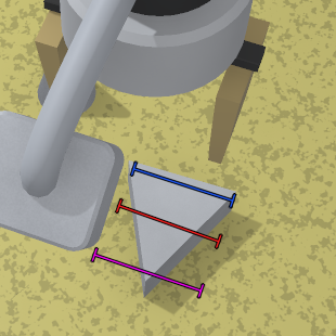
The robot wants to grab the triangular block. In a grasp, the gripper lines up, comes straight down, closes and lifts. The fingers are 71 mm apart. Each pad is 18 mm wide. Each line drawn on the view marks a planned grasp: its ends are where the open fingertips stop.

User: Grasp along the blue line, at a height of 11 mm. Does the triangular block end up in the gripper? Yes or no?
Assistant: No
